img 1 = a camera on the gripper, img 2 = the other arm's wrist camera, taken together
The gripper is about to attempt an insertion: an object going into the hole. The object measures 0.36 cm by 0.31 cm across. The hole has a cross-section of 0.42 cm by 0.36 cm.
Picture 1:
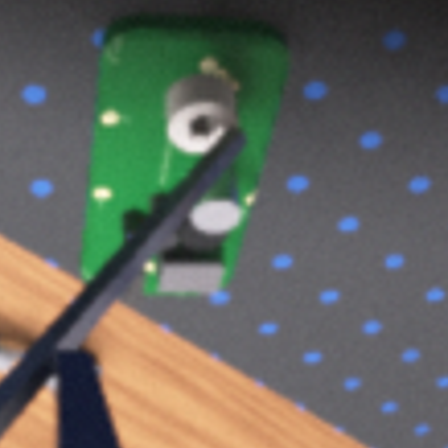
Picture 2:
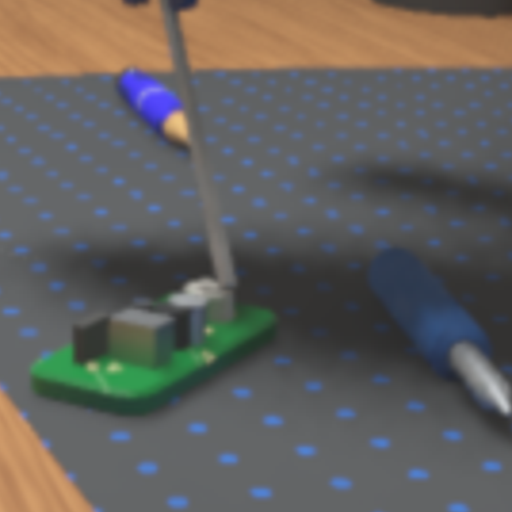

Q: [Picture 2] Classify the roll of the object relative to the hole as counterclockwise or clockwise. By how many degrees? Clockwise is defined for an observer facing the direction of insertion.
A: Hard to tell from this view: probably between 17.0° clockwise and 29.0° counterclockwise. I'd look again from closer, or from another side.
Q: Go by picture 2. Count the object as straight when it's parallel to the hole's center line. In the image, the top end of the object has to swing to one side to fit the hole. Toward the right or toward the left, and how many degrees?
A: Toward the right, 13.8°
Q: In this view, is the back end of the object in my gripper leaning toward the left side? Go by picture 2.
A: Yes
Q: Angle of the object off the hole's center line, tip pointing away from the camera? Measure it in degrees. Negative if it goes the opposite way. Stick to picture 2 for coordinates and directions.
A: -31.4
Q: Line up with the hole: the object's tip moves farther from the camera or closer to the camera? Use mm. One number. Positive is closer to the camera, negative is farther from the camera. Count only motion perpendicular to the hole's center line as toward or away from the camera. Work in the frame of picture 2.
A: -2.2
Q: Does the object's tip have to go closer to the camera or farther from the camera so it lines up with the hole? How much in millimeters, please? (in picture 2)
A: farther, 2.2 mm
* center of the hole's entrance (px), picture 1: [204, 128]
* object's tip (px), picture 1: [235, 137]
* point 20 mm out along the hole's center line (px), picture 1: [220, 254]
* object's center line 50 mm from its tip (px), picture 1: [67, 330]
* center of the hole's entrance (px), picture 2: [209, 288]
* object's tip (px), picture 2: [227, 288]
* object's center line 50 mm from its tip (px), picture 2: [175, 36]
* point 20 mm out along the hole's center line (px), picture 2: [214, 182]
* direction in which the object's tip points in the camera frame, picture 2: [0.19, 0.98, -0.08]
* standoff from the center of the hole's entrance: 0.9 mm
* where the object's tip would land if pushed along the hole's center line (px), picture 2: [227, 293]
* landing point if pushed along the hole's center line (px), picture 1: [234, 132]
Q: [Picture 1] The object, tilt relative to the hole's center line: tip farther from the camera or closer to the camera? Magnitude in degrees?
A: farther, 28.0°
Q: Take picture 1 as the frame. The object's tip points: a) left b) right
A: b
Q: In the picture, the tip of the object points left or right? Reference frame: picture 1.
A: right
